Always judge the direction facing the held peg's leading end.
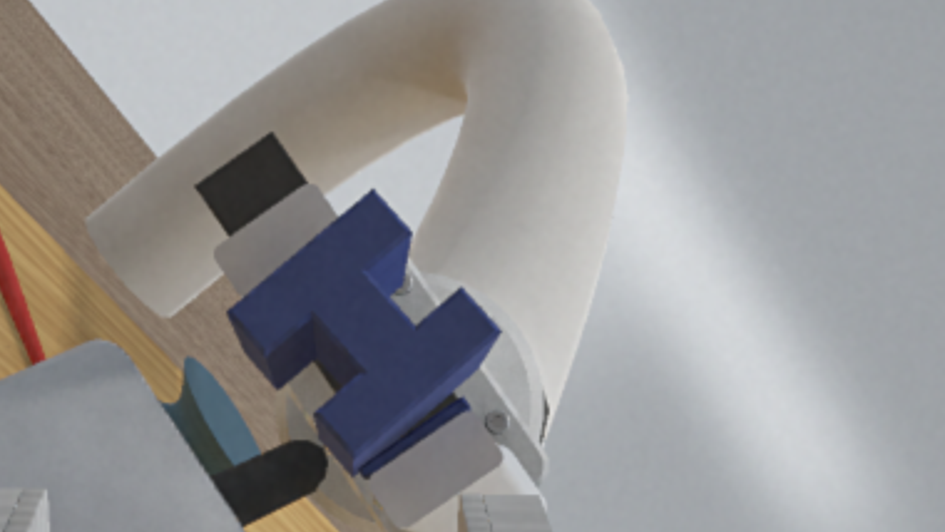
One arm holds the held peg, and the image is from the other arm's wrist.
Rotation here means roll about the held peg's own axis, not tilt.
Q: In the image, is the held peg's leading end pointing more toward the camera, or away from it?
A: toward
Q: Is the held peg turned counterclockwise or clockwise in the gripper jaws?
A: counterclockwise
